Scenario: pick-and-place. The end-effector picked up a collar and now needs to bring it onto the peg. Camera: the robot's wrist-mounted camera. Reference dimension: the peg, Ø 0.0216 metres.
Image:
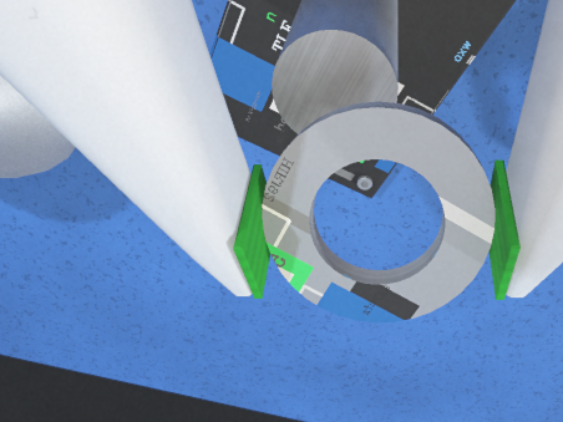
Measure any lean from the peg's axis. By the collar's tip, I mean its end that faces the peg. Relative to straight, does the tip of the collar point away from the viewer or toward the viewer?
away

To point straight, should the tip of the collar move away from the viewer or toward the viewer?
toward

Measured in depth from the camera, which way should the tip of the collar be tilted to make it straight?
Toward the camera

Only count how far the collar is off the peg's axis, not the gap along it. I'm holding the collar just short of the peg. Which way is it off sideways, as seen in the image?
Right.

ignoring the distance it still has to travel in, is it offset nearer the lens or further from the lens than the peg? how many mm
further from the lens, 14 mm

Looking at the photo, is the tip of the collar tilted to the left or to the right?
To the right.

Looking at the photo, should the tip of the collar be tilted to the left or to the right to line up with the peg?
To the left.

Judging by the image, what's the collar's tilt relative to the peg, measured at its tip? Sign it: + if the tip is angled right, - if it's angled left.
3.0°
